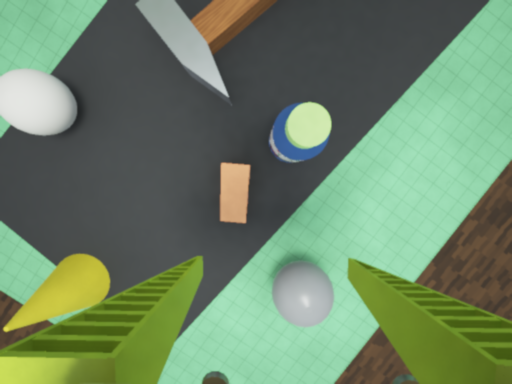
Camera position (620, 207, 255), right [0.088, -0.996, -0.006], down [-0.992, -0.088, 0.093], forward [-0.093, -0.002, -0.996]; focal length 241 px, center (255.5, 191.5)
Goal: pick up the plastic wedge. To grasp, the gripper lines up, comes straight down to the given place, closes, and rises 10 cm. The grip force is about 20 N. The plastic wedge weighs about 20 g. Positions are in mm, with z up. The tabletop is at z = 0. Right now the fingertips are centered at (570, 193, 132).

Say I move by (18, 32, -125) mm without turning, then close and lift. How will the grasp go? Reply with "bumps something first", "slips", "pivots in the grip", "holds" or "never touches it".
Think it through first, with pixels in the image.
Open fingertips: (200, 198) and (274, 199)
Their height above the table: 8 mm
Way in: clear.
The fingers overlap it by 6 mm from their tips.
Width at the pads: 26 mm
Once gripped, the pads press on it head-on.
Weight: about 20 g
Center of mass: (235, 186), 13 mm horizontally from the middle of where it's gripped
The pads can hold that.
Answer: holds

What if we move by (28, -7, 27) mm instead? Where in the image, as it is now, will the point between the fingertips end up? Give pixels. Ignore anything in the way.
(304, 227)

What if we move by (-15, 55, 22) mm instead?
(151, 308)

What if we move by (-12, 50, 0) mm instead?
(178, 281)

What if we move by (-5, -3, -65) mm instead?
(272, 240)

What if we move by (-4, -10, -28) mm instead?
(287, 256)

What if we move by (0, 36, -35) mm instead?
(218, 241)

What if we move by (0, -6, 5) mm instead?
(287, 271)

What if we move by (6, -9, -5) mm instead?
(291, 253)
